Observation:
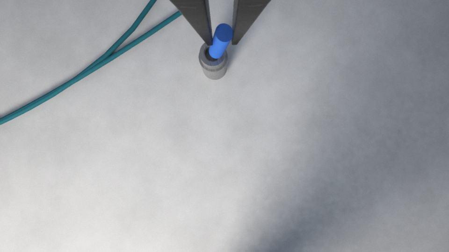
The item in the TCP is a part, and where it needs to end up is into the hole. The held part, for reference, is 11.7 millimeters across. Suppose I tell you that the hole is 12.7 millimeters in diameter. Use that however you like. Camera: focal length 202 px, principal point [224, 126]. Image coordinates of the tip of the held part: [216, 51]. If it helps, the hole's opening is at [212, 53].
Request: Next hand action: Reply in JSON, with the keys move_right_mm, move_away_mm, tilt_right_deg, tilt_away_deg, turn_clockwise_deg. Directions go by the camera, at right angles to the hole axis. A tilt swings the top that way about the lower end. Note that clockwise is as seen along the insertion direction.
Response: {"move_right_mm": -3.0, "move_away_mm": -0.1, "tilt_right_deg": -10, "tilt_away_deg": 3, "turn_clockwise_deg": 0}
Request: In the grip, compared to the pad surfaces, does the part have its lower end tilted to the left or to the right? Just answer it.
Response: Left
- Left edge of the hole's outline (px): [204, 54]
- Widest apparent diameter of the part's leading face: 15 px
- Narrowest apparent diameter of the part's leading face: 14 px
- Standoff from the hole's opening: 3 mm
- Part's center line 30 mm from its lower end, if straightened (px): [214, 34]
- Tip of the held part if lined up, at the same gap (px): [212, 51]
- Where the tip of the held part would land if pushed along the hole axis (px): [216, 52]
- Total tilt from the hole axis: 10.7°
